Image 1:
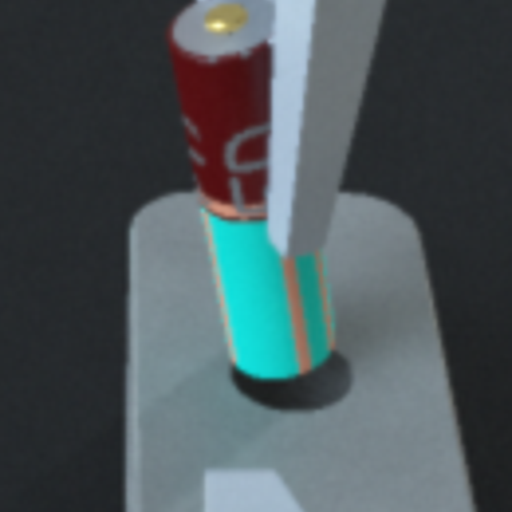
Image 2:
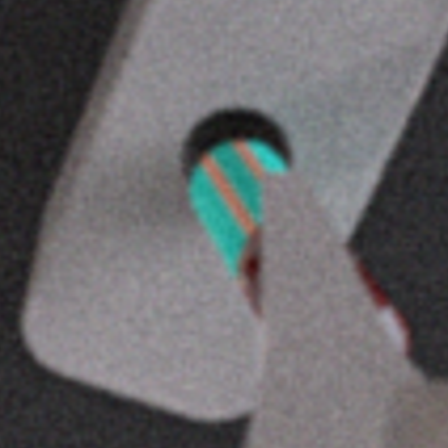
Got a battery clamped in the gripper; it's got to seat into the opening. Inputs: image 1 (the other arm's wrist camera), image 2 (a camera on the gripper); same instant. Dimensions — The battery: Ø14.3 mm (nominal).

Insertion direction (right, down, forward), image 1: [-0.01, 0.75, 0.66]
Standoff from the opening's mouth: 3 mm
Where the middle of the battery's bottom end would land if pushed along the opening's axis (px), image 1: (280, 360)
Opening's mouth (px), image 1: (291, 373)
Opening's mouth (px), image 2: (236, 158)
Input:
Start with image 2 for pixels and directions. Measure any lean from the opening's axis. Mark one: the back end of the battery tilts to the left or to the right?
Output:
right
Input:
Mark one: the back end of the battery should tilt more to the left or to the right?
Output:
left
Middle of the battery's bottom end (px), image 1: (282, 344)
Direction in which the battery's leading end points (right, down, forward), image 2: [-0.22, -0.34, 0.91]
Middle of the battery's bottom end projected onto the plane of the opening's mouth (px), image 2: (236, 178)
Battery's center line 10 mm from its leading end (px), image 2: (255, 213)
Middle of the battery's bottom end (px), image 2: (237, 185)
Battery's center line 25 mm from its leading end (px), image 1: (256, 194)
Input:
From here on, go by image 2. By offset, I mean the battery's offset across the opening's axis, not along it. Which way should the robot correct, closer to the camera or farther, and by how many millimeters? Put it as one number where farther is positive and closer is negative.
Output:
-3 mm
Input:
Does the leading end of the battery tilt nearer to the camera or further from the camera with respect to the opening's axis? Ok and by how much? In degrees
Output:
2° nearer
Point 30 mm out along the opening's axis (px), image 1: (310, 180)
